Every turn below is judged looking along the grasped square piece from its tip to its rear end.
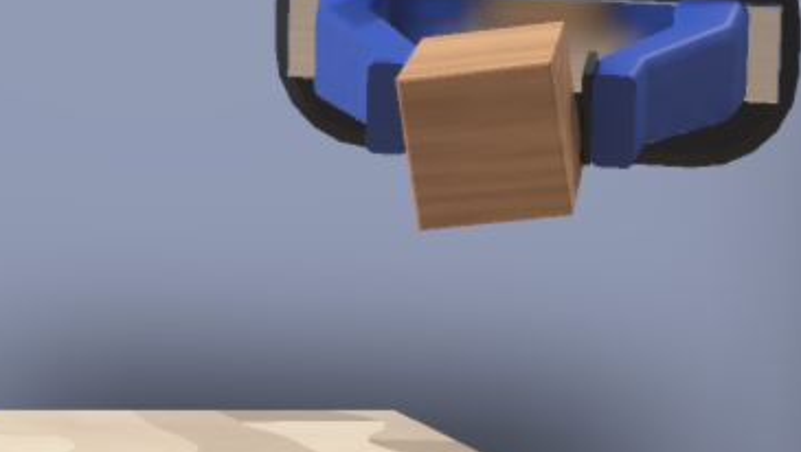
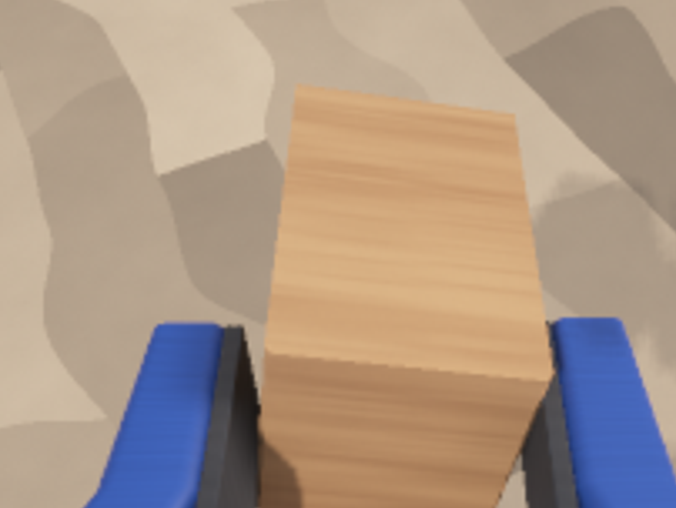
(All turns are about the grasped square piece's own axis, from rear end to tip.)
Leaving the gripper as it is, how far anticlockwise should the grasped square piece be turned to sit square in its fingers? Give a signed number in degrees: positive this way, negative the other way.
-10

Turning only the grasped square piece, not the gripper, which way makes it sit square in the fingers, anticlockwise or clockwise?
Clockwise

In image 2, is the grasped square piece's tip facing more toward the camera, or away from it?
Away
